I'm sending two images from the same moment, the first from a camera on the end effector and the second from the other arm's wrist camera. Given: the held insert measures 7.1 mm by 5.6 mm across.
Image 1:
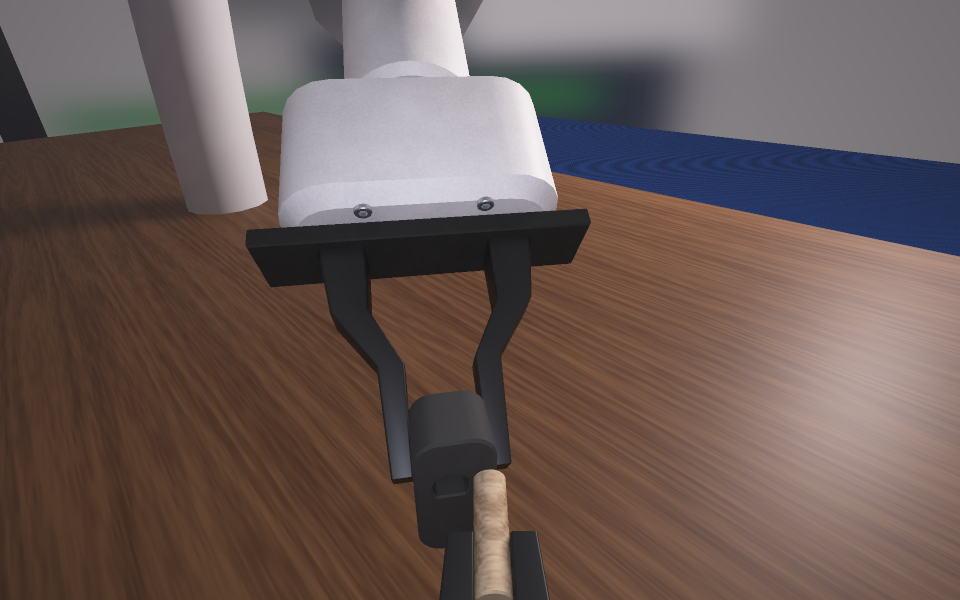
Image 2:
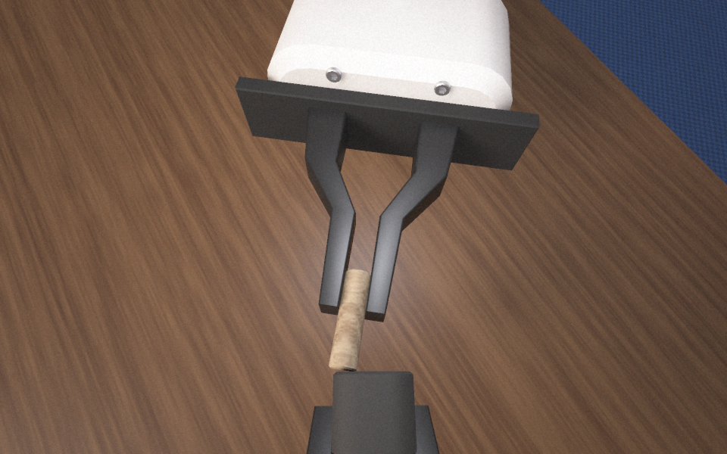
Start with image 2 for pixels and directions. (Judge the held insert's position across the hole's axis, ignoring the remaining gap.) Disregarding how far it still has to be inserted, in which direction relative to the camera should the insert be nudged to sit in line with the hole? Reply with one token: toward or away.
away

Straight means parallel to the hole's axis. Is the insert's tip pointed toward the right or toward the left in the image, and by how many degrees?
Toward the left, 9°

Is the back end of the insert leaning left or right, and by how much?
Right, 9°

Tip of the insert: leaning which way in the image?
Left

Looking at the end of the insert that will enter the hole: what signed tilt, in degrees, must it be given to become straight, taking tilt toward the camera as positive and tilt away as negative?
-5°

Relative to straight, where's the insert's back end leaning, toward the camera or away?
It's leaning away from the camera.

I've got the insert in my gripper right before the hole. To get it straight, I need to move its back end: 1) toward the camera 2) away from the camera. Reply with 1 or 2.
1

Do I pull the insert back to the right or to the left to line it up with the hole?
right

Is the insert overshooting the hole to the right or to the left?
left
